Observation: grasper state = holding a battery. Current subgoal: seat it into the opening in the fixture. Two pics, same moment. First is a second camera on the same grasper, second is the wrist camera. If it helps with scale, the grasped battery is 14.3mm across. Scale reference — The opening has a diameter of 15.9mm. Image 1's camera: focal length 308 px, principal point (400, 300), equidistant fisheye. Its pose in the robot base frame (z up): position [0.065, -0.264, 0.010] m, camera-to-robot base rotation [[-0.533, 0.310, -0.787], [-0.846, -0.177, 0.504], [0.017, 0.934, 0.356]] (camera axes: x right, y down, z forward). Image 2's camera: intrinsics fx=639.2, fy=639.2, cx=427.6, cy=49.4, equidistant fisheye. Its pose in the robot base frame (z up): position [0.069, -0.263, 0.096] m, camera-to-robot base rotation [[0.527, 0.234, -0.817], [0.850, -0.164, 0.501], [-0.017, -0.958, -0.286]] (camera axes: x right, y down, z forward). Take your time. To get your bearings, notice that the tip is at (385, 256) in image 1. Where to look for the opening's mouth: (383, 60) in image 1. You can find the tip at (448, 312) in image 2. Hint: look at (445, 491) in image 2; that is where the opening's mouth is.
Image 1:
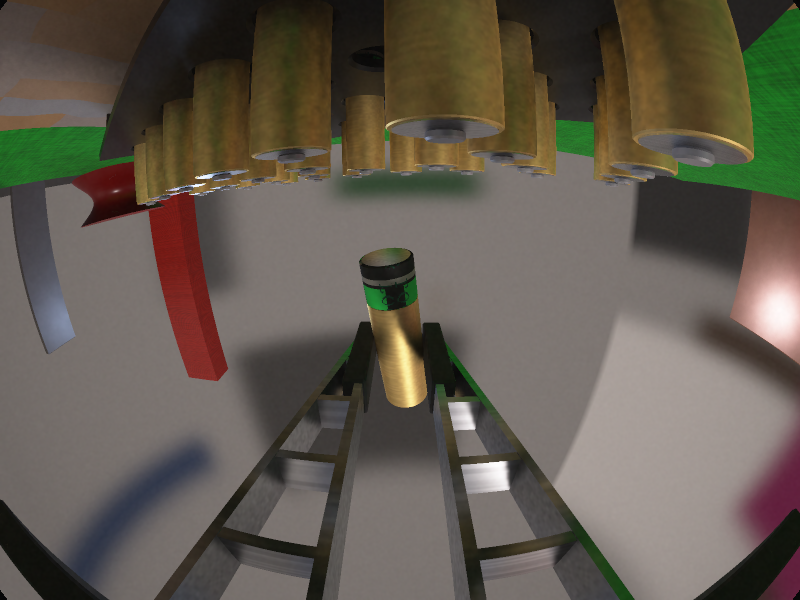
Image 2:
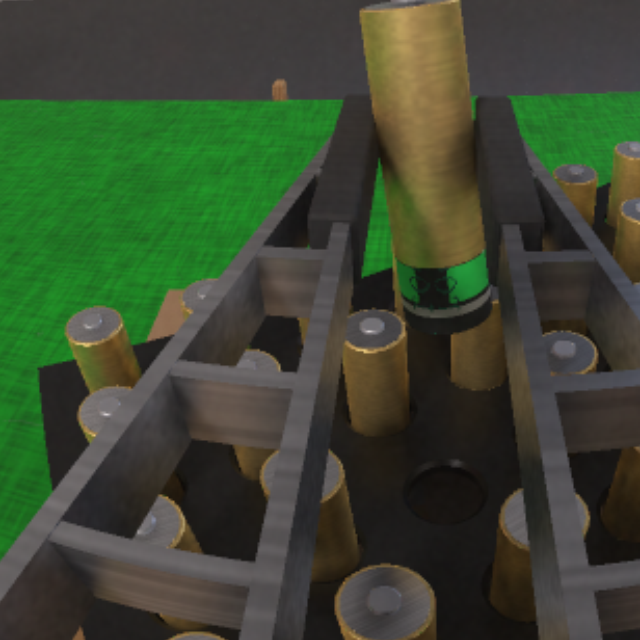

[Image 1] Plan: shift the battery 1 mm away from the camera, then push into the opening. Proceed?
Not yet. That move goes the wrong way. Swing the battery's back end 6 deg left and 8 deg toward the camera, pivoting on its tip. Move the battery 1 mm toward the camera. Then guide it straight in.
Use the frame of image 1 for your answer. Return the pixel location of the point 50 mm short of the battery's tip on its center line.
(406, 392)
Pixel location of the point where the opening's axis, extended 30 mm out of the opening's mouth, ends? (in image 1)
(385, 171)
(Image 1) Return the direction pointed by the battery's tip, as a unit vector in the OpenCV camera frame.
[-0.12, -0.87, -0.48]
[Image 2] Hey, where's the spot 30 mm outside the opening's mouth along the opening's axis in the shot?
(445, 402)
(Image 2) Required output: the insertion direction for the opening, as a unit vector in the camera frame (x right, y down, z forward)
[0.02, 0.96, 0.29]
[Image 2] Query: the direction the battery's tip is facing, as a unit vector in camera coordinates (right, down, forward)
[0.12, 0.98, 0.15]
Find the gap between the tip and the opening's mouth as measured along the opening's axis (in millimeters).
52 mm
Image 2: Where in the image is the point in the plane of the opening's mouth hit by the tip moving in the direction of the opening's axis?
(447, 488)
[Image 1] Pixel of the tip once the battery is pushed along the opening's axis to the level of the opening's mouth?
(381, 61)
